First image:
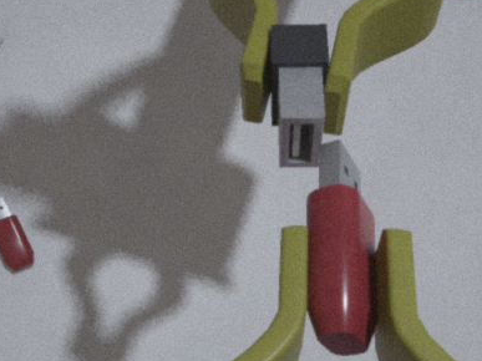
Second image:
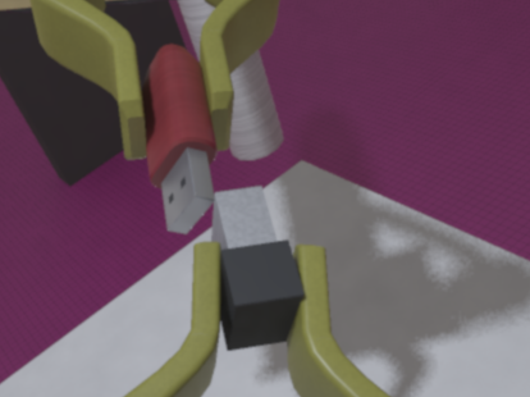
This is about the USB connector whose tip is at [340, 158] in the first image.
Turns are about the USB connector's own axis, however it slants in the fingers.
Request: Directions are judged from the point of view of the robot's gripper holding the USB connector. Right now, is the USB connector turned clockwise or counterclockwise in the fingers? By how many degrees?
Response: 27 degrees counterclockwise
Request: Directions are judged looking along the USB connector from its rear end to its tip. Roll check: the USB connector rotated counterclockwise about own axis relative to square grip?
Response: yes
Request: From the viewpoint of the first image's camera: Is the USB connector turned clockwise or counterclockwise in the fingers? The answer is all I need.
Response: counterclockwise
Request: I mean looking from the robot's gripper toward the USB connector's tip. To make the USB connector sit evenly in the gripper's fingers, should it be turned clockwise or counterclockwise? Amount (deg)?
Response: 27 degrees clockwise
